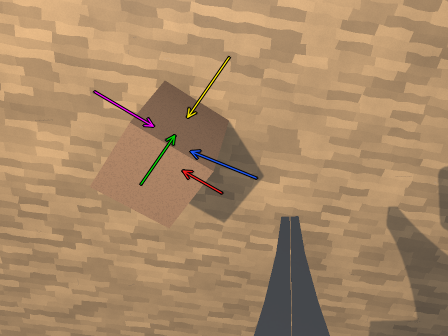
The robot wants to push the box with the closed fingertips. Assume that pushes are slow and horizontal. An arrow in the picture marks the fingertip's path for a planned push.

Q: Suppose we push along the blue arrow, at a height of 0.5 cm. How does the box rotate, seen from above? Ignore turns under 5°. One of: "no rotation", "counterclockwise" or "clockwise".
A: clockwise
